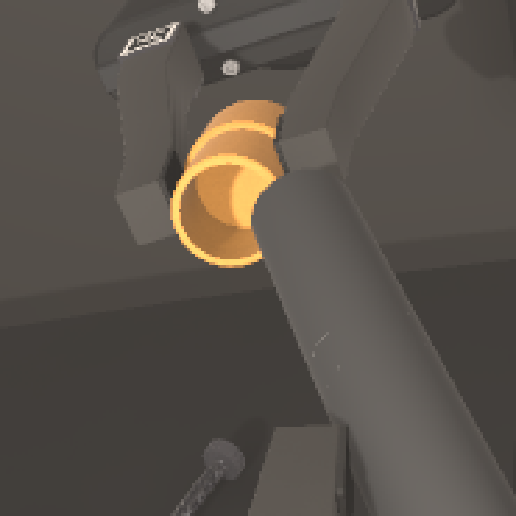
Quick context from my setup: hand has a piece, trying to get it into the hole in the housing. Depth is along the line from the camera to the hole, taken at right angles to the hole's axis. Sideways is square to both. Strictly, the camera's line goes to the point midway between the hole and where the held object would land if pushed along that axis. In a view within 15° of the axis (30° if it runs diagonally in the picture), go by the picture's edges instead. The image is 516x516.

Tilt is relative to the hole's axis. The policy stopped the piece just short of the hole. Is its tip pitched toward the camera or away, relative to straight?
Its tip is pitched toward the camera.
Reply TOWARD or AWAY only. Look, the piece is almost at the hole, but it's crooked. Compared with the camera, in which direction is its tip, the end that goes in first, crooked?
TOWARD
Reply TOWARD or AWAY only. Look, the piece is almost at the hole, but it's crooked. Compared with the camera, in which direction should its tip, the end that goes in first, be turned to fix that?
AWAY
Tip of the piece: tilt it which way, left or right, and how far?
24° to the right
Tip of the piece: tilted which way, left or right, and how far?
24° to the left
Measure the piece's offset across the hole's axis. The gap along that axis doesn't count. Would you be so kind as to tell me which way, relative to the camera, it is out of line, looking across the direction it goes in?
Toward the camera
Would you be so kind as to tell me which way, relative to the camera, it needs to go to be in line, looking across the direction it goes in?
Away from the camera
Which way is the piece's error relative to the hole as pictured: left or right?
Right
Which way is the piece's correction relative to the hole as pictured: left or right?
Left
